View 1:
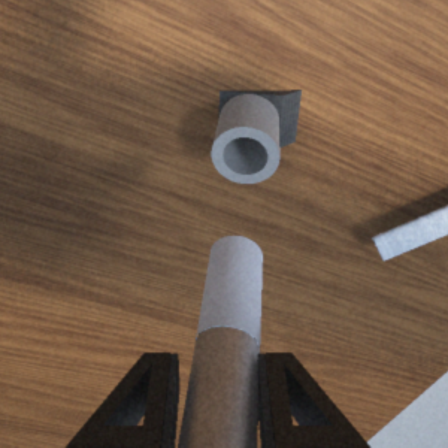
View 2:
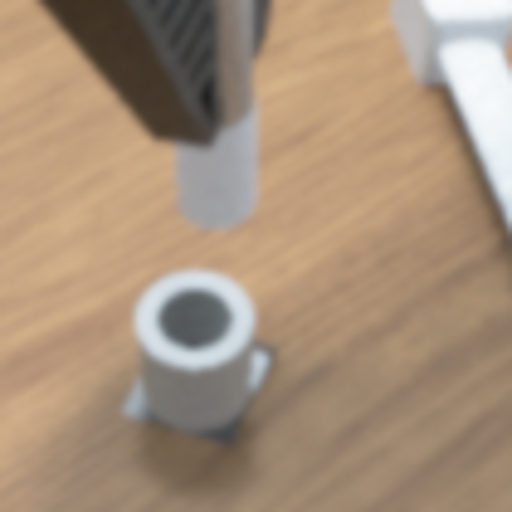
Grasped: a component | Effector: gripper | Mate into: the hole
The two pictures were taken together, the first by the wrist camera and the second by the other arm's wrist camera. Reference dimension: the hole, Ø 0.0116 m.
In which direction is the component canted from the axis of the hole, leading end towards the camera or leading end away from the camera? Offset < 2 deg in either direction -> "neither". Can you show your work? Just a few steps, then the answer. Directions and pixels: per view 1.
Leading end at [236, 254]
30 mm back along its center line: [220, 417]
If it were straight, that would be at [218, 419]
The difference has a component of 2.3 px towards the camera
At about 3.96 px/mm, that's 2.3 / 3.96 = 0.6 mm
Its back end leans asin(0.6 / 30) = 1° that way, so its leading end points away from the camera
So: neither
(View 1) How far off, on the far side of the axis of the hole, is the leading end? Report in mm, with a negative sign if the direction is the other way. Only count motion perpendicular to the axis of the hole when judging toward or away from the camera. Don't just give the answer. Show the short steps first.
View 1: leading end at [236, 254], hole at [245, 156]
View 2: leading end at [216, 201], hole at [194, 318]
Let g be the gap along the axis, d the offset away from view 1's camera, and s the offset to the right in view 1
s ≈ 0.4 mm
In view 1 it looks 19.5 mm out along the axis: 0.58 g + 0.82 d = 19.5
In view 2 it looks 15.7 mm out along the axis: 0.58 g - 0.34 d + 0.74 s = 15.7
Solving: g = 28.6 mm, d = 3.5 mm
So: +3.5
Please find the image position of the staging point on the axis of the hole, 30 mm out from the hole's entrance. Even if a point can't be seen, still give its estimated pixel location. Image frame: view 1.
[235, 245]
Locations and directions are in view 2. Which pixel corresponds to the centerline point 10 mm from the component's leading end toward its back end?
[214, 152]
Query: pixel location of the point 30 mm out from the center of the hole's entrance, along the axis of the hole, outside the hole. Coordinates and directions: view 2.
[190, 190]
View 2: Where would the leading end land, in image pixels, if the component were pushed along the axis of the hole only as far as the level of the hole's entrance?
[218, 323]
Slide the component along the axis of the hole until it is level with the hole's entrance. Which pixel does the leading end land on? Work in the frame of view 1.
[245, 168]
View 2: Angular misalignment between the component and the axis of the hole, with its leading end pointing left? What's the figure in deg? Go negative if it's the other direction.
-1
